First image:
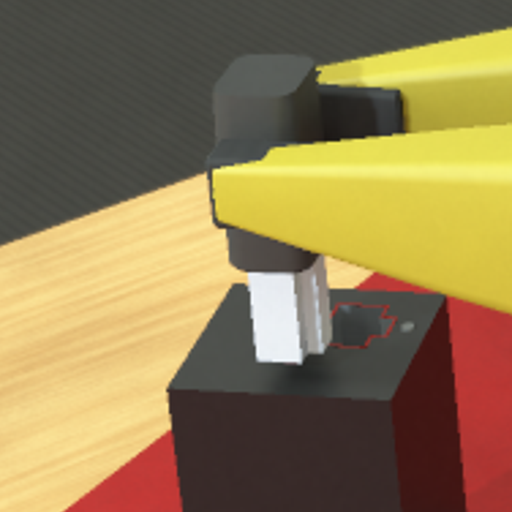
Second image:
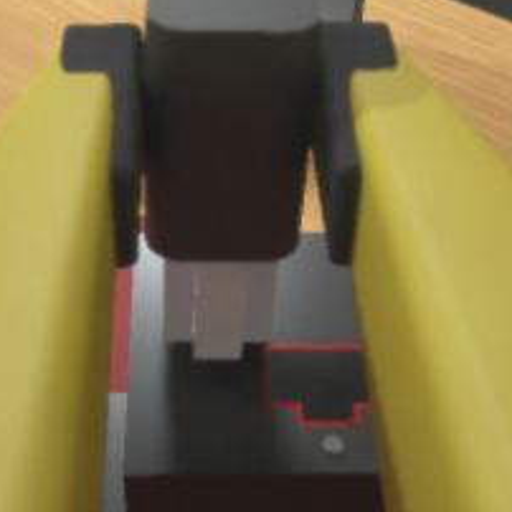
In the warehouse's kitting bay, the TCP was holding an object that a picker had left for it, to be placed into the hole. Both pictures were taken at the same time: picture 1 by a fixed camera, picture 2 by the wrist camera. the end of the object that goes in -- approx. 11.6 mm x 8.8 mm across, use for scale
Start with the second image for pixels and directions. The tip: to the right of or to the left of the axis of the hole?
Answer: left

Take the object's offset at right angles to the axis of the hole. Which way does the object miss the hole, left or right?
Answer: left

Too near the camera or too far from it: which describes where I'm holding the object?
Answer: Too far from it.

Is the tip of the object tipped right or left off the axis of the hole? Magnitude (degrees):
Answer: 1° left

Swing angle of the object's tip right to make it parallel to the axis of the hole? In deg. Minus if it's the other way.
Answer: 1
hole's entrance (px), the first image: [351, 325]
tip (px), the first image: [291, 344]
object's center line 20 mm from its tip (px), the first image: [278, 219]
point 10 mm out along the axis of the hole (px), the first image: [345, 264]
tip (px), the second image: [215, 318]
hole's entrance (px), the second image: [323, 375]
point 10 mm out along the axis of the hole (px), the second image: [330, 313]
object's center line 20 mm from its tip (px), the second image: [222, 183]
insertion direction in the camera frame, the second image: [0.01, 0.81, 0.58]
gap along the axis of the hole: 2.7 mm
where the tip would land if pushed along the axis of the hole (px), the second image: [215, 335]
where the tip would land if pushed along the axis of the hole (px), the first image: [292, 361]

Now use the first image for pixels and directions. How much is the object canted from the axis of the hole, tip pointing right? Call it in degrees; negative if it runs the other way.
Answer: -1
